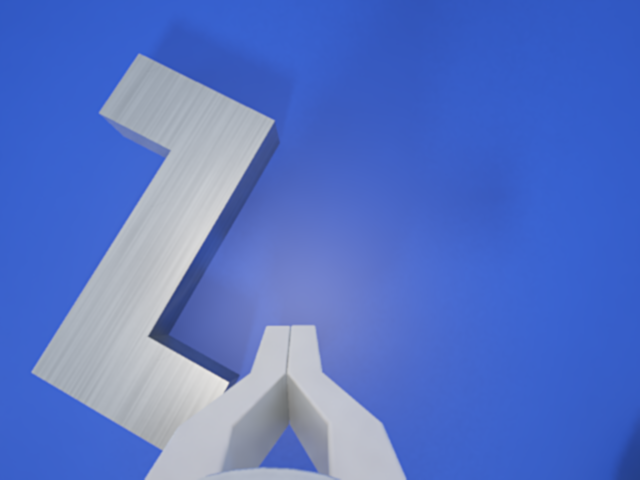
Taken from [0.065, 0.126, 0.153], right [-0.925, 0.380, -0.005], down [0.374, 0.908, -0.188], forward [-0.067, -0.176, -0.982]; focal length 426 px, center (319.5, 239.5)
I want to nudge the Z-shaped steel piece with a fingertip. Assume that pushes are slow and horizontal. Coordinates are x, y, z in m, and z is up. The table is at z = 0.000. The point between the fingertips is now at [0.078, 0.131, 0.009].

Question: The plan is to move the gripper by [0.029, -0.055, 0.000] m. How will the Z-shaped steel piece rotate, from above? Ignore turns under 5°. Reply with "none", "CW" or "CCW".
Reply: none
